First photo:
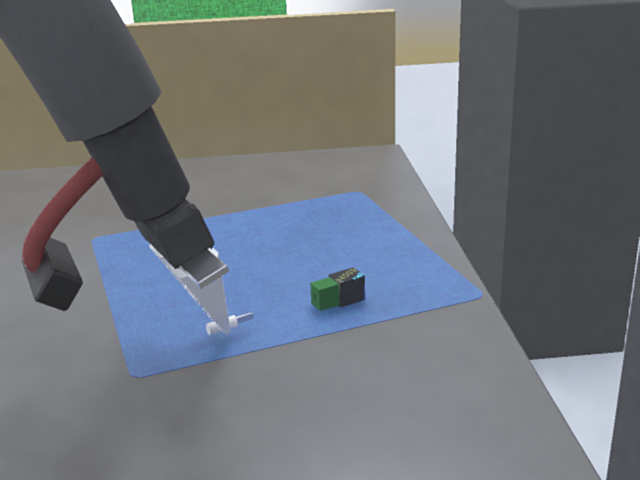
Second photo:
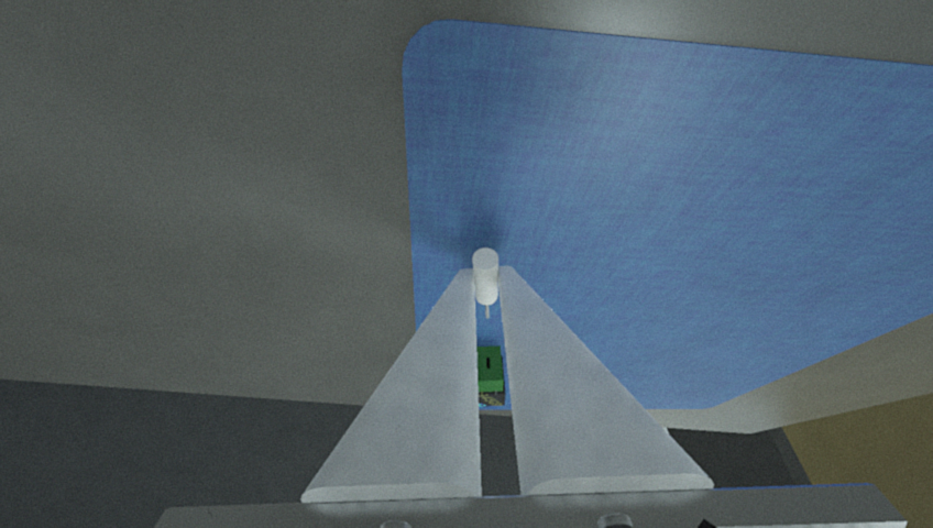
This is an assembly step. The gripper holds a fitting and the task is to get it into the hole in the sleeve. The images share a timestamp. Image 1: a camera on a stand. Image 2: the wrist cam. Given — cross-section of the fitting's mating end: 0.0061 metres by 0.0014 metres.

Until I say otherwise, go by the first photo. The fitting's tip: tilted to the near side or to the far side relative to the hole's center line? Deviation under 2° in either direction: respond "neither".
neither
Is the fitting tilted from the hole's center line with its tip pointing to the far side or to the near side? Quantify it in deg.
0°
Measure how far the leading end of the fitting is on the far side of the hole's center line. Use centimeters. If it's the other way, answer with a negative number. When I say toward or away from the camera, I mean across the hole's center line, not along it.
0.0
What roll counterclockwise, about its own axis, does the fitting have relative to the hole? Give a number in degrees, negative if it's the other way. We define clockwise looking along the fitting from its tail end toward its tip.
0
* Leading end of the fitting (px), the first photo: x=253, y=315
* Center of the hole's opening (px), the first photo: x=315, y=296
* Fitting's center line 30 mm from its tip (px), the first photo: x=218, y=326
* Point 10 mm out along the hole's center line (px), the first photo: x=304, y=300
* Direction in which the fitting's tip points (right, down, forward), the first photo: [0.87, -0.24, 0.43]
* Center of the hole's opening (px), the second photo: x=488, y=362
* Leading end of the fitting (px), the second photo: x=487, y=314
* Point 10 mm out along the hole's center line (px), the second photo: x=488, y=355
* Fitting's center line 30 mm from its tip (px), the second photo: x=485, y=273
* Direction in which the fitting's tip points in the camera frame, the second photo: [0.06, 0.60, 0.80]
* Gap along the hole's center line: 5.6 cm
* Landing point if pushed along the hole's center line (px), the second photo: x=488, y=363
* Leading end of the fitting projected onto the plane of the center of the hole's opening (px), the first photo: x=315, y=296
